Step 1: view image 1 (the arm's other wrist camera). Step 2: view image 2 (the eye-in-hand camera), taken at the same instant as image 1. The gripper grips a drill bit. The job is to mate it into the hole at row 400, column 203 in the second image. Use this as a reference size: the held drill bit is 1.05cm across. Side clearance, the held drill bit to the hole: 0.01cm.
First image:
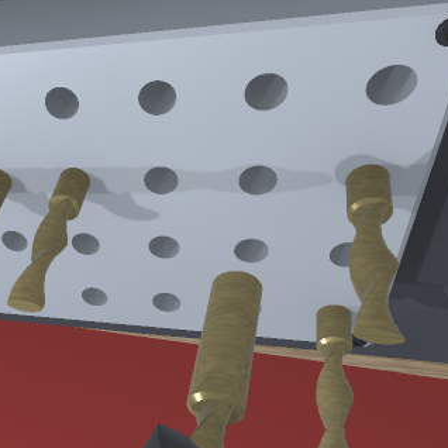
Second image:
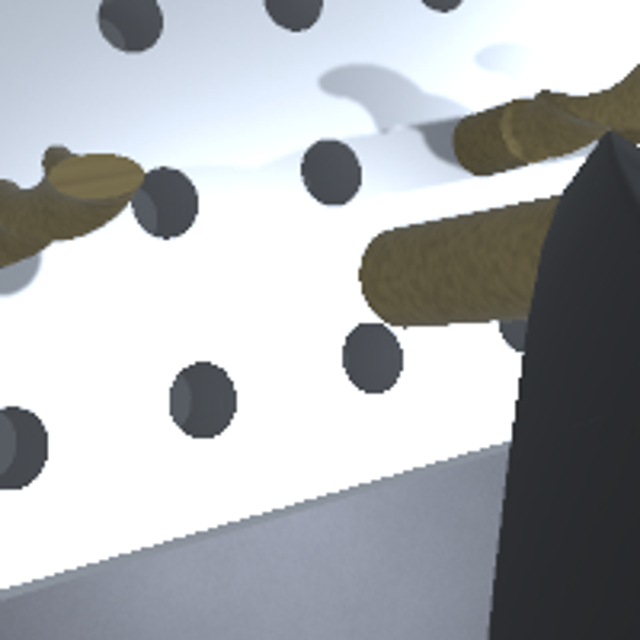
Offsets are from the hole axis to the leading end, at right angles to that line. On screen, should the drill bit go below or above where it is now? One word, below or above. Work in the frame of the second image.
below

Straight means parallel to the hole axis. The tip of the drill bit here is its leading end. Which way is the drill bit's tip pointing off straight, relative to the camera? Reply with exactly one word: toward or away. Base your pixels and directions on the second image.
toward
